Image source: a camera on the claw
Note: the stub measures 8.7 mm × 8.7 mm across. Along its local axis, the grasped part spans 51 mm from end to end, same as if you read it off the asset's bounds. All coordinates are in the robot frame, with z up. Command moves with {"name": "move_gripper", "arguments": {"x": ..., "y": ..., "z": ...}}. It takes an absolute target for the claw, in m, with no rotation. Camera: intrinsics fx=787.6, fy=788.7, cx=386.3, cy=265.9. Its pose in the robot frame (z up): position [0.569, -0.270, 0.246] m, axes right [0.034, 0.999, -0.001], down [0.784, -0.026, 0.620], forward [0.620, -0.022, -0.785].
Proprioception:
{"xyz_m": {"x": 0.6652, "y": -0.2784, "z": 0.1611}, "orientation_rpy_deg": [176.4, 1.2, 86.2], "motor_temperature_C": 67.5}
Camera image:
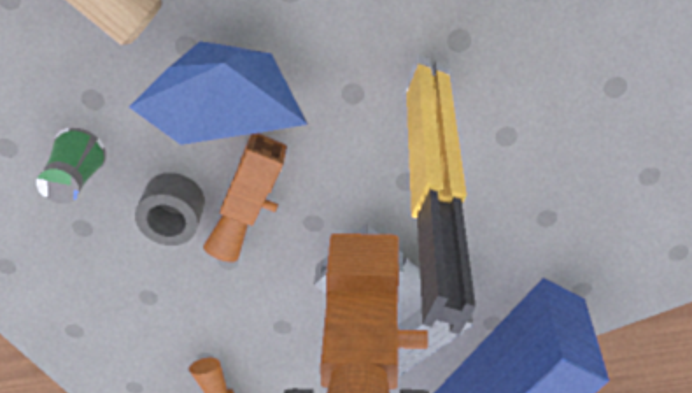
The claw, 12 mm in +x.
{"name": "move_gripper", "arguments": {"x": 0.6772, "y": -0.2784, "z": 0.1611}}
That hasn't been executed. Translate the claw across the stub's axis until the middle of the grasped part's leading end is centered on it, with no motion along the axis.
{"name": "move_gripper", "arguments": {"x": 0.6818, "y": -0.2611, "z": 0.1611}}
